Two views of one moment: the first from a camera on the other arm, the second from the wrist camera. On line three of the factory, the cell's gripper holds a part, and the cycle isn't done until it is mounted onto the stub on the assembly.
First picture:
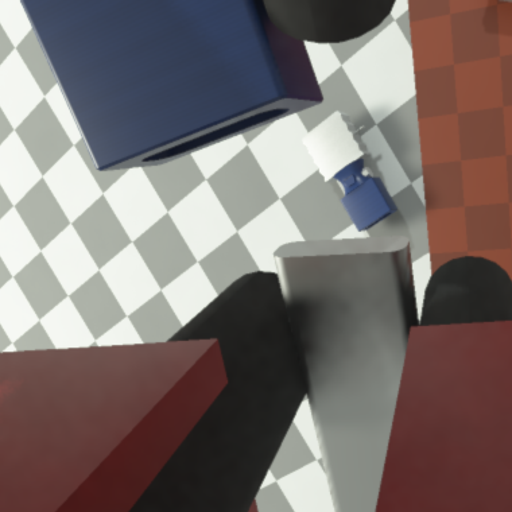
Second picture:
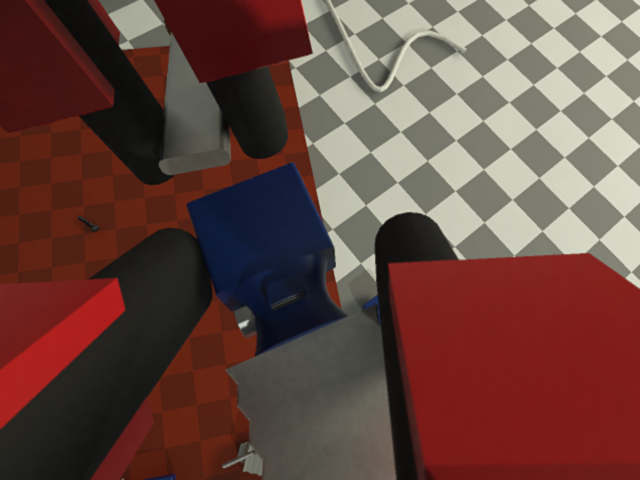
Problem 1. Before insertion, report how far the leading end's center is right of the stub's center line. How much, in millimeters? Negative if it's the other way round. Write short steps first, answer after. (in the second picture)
Leading end at (246, 196), stub at (195, 162)
Gap along the axis ≈ 13.7 mm
Pushed straight on, it lands at (243, 150)
Its miss has a component of 48.6 px right
Scale that way ≈ 4.53 px/mm
Offset = 48.6 / 4.53 = 10.7 mm
So: 10.7
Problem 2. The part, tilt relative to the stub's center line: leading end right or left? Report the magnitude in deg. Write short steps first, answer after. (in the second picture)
Leading end at (246, 196)
50 mm back along its center line: (345, 440)
If it were straight, that would be at (262, 459)
The difference has a component of 90.5 px right
At about 6.47 px/mm, that's 90.5 / 6.47 = 14.0 mm
Its tail end leans asin(14.0 / 50) = 16° that way, so its leading end points left
So: Left, 16 degrees
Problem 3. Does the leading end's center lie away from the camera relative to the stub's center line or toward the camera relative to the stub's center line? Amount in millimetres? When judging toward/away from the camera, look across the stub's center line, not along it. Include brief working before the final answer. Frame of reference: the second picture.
The second picture: leading end at (246, 196), stub at (195, 162)
The first picture: leading end at (215, 135), stub at (340, 246)
Let g be the gap along the axis, d the offset away from the second picture's camera, and s the offset to the right in the second picture
s ≈ 10.7 mm
In the second picture it looks 6.2 mm out along the axis: 0.7 g + 0.71 d - 0.05 s = 6.2
In the first picture it looks 13.8 mm out along the axis: 0.94 g + 0.28 d + 0.19 s = 13.8
Solving: g = 13.7 mm, d = -4.0 mm
So: Toward, 4.0 mm
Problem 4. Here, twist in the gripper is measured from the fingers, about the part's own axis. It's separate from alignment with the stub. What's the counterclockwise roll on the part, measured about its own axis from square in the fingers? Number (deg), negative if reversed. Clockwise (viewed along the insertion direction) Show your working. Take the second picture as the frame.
Across its leading end, its midline runs from (194, 216) to (297, 176)
Square in the fingers, that would run from (195, 218) to (296, 174)
So it's rolled about 4° clockwise
So: -4
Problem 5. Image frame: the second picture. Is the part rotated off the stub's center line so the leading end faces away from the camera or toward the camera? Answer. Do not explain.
Toward
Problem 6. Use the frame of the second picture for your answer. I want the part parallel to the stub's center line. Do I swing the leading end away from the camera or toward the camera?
Away
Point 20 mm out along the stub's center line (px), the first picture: (307, 60)
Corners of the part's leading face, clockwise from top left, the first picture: (93, 172), (286, 96), (326, 101), (160, 165)
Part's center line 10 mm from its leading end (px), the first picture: (176, 39)
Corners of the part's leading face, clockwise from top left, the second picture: (184, 202), (293, 160), (299, 190), (202, 229)
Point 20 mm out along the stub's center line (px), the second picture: (193, 232)
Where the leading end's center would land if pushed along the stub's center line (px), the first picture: (246, 254)
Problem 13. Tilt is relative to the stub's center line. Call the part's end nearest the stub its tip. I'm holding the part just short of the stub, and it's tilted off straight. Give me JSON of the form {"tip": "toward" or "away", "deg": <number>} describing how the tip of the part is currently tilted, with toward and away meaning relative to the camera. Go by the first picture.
{"tip": "toward", "deg": 15}
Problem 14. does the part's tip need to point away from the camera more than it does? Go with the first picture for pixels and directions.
yes
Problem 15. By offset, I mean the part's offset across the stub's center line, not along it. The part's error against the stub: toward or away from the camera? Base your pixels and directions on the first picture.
Away
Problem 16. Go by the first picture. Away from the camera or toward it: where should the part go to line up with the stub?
Toward it
